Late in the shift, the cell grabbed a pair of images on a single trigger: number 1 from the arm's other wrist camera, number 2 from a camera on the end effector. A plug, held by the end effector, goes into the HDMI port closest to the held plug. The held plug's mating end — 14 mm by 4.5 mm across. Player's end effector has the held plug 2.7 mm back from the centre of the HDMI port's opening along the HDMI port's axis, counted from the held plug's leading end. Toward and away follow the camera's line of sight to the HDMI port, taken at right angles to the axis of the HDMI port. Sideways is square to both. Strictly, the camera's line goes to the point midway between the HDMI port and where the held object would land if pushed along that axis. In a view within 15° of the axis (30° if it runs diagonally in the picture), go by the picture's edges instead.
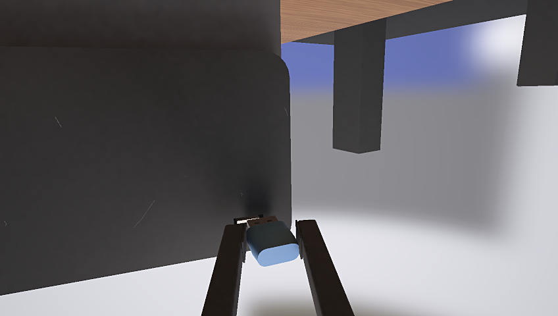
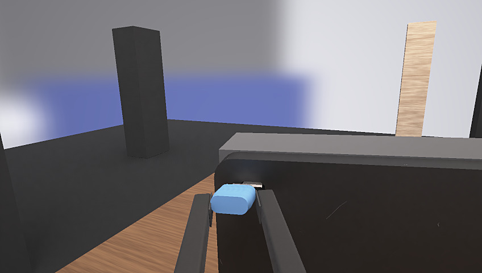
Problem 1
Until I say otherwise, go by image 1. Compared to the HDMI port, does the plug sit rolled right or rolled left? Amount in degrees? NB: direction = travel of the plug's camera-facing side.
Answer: Left, 1°

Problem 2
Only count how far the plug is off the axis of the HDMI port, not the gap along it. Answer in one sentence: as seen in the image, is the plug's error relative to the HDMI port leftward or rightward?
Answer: Its error is rightward.

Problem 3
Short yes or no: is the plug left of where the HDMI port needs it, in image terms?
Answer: No

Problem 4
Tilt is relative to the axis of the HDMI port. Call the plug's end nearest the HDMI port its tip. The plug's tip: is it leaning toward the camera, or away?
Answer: toward

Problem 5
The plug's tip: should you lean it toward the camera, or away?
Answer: away
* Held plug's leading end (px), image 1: (260, 221)
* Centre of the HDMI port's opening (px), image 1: (248, 221)
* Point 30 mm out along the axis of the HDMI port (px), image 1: (265, 250)
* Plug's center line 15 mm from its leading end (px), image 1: (270, 238)
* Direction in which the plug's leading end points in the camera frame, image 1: [-0.33, -0.31, 0.89]
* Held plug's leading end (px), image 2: (241, 187)
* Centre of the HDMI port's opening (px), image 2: (251, 186)
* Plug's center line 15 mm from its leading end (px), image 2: (235, 196)
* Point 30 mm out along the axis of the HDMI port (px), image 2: (241, 212)
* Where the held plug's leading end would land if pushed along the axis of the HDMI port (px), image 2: (242, 185)
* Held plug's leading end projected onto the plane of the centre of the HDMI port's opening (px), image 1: (259, 219)

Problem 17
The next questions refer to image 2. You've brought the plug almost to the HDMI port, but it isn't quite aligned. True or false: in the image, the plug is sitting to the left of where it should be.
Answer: True
